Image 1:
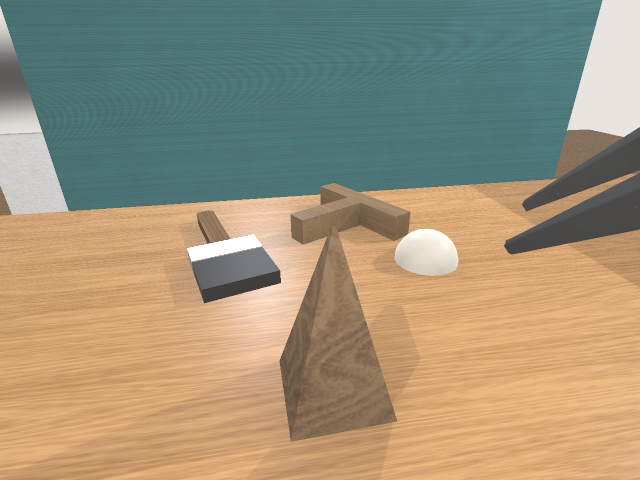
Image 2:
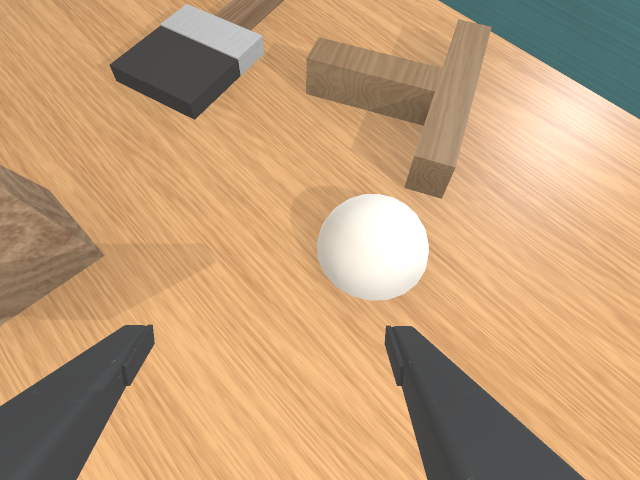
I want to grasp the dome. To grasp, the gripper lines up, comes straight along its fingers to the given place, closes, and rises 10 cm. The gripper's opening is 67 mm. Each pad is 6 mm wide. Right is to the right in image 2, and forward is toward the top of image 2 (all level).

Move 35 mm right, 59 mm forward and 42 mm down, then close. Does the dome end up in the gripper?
No

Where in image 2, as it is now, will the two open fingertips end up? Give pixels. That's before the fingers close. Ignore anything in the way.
(287, 236) and (439, 238)

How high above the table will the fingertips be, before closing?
24 mm
